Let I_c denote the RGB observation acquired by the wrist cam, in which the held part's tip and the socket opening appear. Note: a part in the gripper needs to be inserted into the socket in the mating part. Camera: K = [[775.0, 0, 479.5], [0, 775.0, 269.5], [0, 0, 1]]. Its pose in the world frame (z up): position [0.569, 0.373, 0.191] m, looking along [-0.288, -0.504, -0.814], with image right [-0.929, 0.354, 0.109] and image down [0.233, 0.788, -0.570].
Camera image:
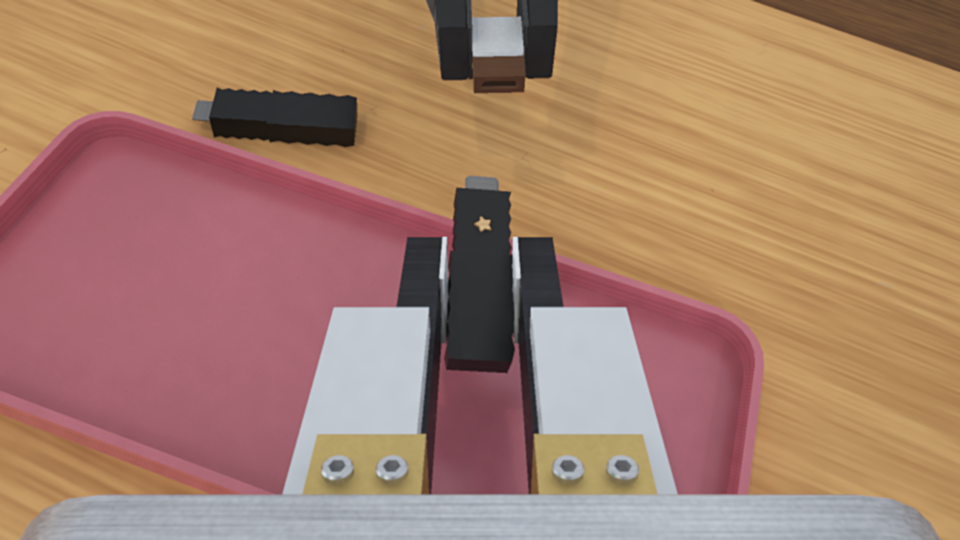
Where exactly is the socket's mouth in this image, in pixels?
(499, 84)
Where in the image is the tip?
(482, 177)
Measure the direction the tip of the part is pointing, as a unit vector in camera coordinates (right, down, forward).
[0.02, -0.89, 0.45]
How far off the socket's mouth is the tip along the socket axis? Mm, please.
25 mm
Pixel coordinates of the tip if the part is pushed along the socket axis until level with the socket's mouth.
(479, 105)
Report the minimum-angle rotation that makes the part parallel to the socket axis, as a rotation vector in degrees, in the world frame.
[3, -1, 2]
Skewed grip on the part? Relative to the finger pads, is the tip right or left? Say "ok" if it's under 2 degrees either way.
ok
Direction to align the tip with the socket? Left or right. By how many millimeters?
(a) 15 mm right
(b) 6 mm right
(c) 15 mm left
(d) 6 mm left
b
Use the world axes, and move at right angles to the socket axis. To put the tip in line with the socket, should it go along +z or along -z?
+z
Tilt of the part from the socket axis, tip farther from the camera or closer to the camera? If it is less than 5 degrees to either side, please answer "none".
none
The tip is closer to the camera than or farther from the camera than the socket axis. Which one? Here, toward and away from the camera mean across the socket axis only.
farther
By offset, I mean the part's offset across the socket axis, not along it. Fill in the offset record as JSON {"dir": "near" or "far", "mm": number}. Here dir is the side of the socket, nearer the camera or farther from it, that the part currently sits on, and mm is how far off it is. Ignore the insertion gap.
{"dir": "far", "mm": 7}
